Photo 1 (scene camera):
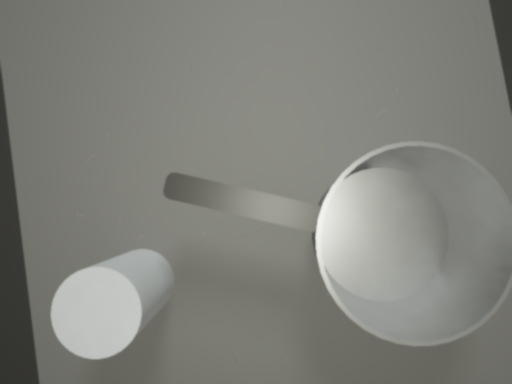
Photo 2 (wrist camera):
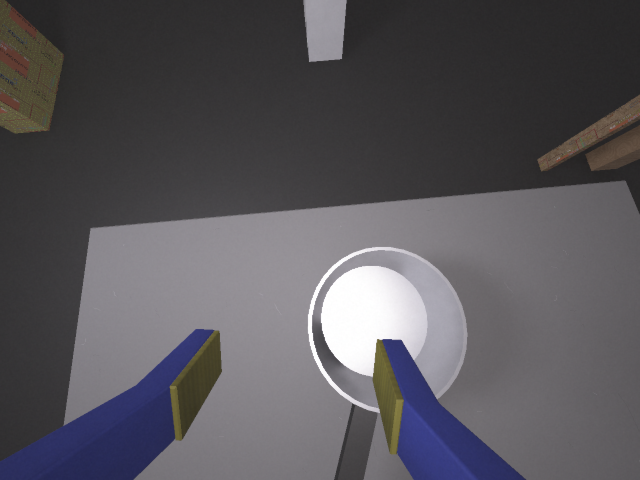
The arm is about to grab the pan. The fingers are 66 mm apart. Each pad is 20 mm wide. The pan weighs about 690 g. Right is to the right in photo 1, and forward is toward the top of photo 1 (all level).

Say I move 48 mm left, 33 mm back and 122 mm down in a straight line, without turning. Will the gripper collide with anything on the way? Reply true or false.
false
